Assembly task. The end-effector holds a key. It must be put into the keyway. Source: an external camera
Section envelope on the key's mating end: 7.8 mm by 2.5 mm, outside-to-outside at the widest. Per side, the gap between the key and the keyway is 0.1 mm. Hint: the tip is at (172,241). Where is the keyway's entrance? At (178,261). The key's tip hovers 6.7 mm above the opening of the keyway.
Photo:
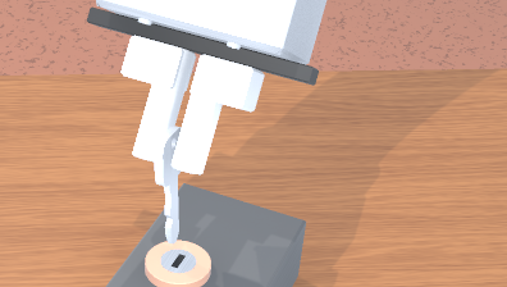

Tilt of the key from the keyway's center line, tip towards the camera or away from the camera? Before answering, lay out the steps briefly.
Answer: If it were straight, the key would be seen about 50° from end-on
It's seen about 57° from end-on
Its back end leans 57 - 50 = 7° away from the camera, so its tip points towards the camera
So: Towards
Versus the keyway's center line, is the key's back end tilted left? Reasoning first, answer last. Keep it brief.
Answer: Tip at (172,241)
30 mm back along its center line: (170,173)
If it were straight, that would be at (176,178)
The difference has a component of 6.9 px left
At about 2.72 px/mm, that's 6.9 / 2.72 = 2.5 mm
Its back end leans asin(2.5 / 30) = 5° that way, so its tip points right
So: Yes
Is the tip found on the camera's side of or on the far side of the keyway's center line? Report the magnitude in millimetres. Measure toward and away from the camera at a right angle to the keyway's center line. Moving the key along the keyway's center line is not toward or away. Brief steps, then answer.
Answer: Tip at (172,241), keyway at (178,261)
Gap along the axis ≈ 6.7 mm
Pushed straight in, it lands at (171,255)
Its miss has a component of 5.3 px away from the camera
Scale that way ≈ 1.72 px/mm
Offset = 5.3 / 1.72 = 3.1 mm
So: 3.1 mm to the far side
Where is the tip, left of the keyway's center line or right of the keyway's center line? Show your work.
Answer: Tip at (172,241), keyway at (178,261)
Gap along the axis ≈ 6.7 mm
Pushed straight in, it lands at (171,255)
Its miss has a component of 7.3 px left
Scale that way ≈ 2.61 px/mm
Offset = 7.3 / 2.61 = 2.8 mm
So: Left
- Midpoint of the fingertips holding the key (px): (167,165)
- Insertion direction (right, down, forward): [-0.08, 0.83, 0.55]
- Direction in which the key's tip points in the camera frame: [0.00, 0.90, 0.44]
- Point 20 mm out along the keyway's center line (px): (181,220)
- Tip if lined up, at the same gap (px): (179,247)
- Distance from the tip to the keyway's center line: 4.2 mm
